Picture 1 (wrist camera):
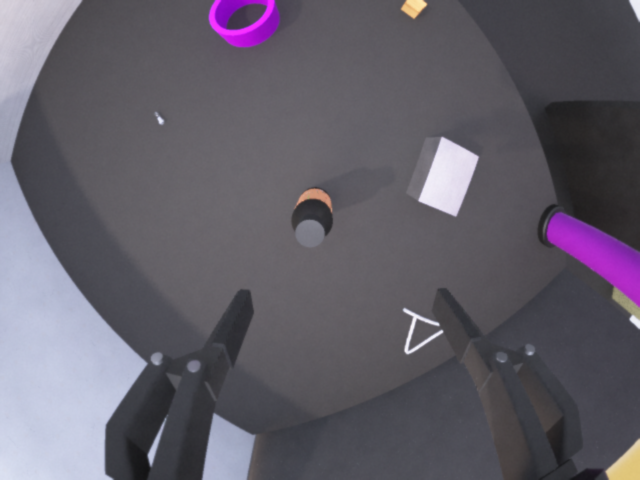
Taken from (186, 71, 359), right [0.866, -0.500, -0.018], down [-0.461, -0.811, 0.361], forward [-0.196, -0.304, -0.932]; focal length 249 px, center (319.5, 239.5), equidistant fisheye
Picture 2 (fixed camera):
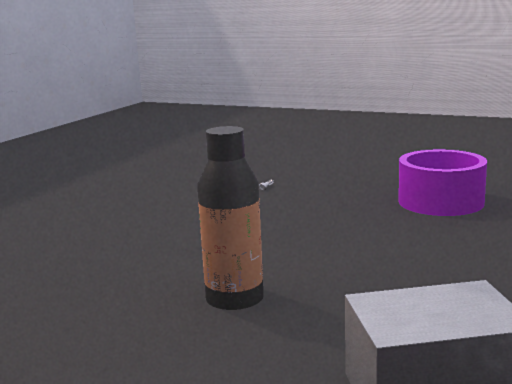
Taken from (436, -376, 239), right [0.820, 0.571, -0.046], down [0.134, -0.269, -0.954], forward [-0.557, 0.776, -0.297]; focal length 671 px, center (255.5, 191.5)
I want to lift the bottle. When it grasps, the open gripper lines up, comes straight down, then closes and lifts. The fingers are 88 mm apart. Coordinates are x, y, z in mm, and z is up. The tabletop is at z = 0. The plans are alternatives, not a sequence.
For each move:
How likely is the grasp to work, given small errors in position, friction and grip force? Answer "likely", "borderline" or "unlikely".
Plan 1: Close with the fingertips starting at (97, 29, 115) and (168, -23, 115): likely
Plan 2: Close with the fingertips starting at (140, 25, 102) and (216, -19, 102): unlikely
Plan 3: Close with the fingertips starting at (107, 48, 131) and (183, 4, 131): unlikely
